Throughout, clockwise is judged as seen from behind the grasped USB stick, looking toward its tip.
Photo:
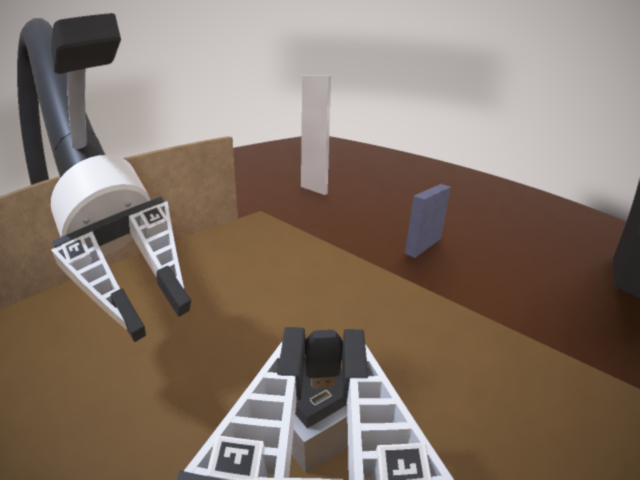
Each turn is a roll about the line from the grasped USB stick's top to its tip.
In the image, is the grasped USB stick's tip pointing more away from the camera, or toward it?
Away
